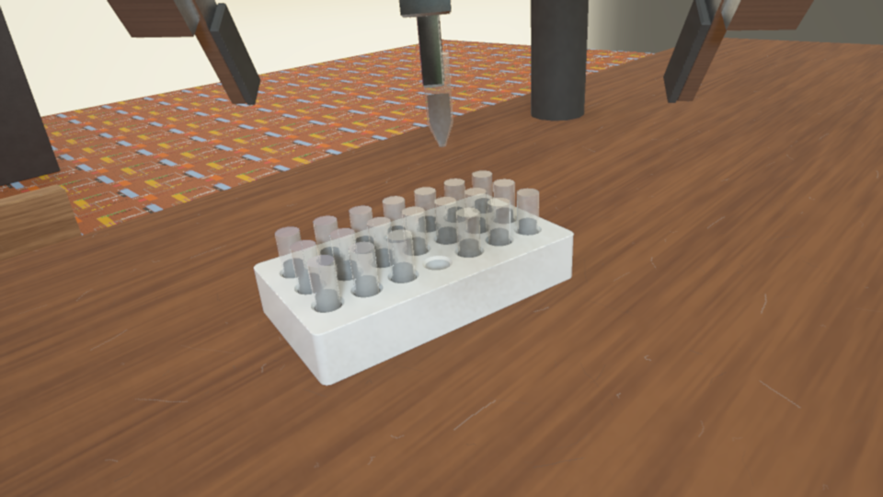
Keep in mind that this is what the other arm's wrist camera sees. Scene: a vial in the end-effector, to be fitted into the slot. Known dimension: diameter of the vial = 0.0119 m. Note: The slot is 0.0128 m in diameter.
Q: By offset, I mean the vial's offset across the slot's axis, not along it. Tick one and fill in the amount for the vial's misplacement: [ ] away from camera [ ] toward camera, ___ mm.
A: Toward camera, 2 mm
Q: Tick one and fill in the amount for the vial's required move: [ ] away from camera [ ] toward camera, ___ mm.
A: Away from camera, 2 mm
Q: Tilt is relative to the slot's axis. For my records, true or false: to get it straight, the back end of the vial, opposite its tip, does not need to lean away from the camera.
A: True
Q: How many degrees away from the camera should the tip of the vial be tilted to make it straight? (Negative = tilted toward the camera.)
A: 5°
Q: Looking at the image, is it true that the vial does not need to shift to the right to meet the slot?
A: Yes
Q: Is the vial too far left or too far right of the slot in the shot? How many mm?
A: Right, 6 mm
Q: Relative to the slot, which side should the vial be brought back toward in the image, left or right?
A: Left
